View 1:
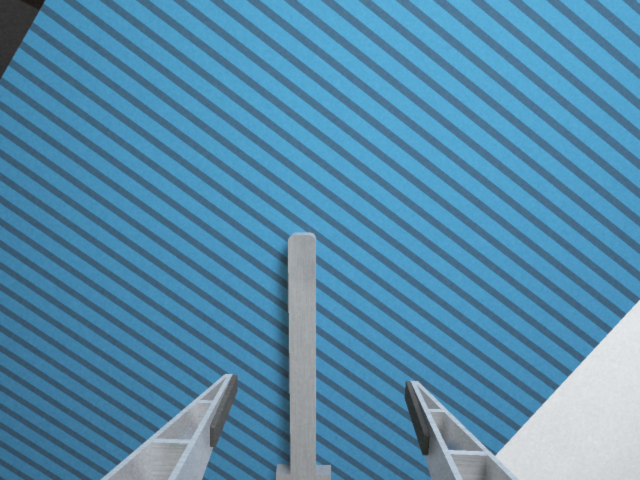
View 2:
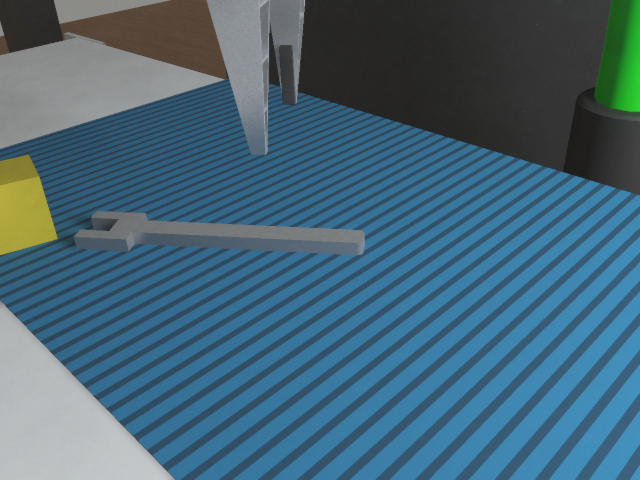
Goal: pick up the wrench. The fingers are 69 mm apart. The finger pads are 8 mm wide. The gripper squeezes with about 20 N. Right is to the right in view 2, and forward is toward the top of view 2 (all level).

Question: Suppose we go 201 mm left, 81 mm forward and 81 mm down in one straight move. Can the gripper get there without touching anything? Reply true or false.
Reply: false
